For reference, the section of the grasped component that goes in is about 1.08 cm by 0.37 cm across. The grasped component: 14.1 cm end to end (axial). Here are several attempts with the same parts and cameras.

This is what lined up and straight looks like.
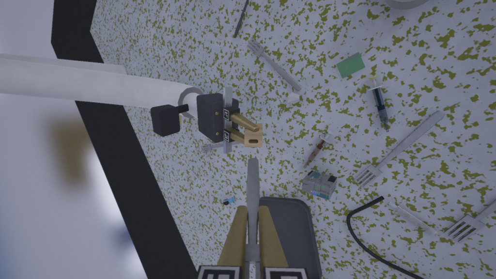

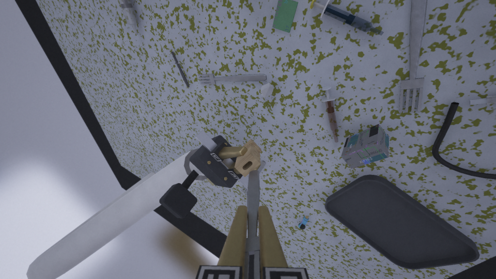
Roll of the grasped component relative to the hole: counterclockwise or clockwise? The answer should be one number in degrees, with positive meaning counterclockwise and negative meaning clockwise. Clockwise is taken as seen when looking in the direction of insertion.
-31
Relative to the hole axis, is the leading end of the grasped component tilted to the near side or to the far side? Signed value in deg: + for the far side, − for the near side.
5
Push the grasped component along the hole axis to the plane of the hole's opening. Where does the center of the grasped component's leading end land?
(254, 171)
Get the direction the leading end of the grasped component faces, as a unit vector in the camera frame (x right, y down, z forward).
[0.04, -0.19, 0.98]
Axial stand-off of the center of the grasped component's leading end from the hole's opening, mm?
Hard to tell at this size: roughly 0 to 4 mm. A closer look would settle it.

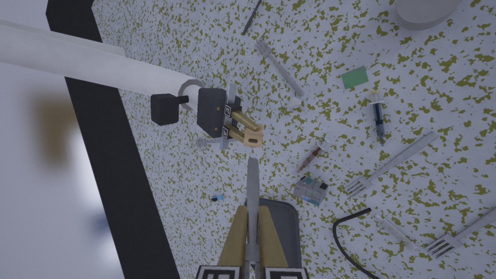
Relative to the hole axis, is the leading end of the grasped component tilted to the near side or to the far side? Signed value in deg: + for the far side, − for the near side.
0
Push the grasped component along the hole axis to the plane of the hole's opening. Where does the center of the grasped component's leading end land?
(253, 141)
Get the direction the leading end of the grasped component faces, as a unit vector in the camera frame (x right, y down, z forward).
[0.03, -0.37, 0.93]
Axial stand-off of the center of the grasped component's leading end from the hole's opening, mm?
Hard to tell at this size: roughly 27 to 53 mm. A closer look would settle it.

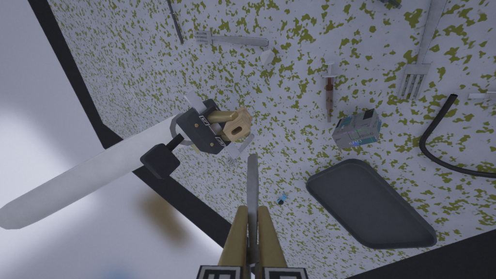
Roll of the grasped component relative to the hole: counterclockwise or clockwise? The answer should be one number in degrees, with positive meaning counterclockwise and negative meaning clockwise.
-9
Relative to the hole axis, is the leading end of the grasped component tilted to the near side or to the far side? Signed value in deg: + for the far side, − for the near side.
-2
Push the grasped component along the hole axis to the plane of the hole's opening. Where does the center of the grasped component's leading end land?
(252, 153)
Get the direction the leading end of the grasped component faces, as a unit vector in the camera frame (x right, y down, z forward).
[0.02, -0.42, 0.91]
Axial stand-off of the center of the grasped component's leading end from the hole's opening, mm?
Hard to tell at this size: roughly 0 to 8 mm. A closer look would settle it.

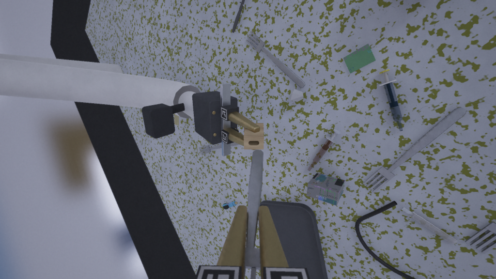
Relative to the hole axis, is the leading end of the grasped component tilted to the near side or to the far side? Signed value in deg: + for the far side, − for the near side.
-7
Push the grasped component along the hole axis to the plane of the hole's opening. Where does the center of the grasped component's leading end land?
(257, 141)
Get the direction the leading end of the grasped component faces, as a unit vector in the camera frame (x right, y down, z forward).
[0.09, -0.48, 0.87]
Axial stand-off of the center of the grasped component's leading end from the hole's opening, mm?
Hard to tell at this size: roughly 7 to 31 mm. A closer look would settle it.

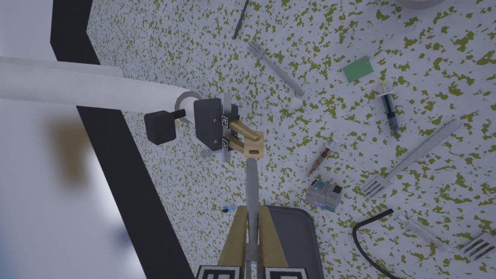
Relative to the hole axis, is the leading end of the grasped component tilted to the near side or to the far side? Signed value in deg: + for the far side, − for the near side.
0
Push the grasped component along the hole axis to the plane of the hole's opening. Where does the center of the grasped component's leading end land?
(251, 148)
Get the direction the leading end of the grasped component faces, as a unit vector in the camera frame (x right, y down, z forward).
[0.01, -0.37, 0.93]
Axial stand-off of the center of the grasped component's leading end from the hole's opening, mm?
Hard to tell at this size: roughly 7 to 31 mm. A closer look would settle it.

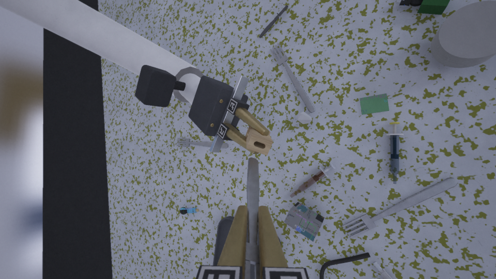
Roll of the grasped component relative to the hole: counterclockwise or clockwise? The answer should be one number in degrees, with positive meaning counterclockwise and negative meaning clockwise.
3
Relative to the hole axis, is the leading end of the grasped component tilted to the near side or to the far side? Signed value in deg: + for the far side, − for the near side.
-6
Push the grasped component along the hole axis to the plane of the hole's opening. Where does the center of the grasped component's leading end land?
(253, 158)
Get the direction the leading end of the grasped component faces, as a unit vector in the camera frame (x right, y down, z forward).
[0.03, -0.37, 0.93]
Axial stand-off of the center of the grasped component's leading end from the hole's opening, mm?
Hard to tell at this size: roughly 0 to 4 mm. A closer look would settle it.

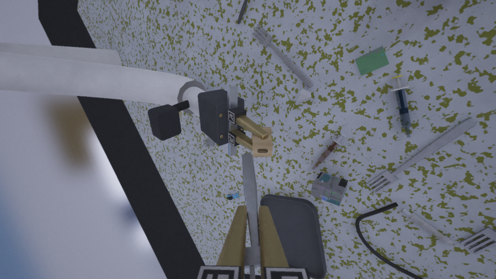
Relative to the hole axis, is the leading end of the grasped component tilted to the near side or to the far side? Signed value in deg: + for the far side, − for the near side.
1
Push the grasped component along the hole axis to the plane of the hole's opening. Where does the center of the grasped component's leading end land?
(247, 143)
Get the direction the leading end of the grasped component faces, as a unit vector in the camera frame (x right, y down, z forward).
[-0.05, -0.44, 0.90]
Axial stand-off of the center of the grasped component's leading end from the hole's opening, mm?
23.7 mm
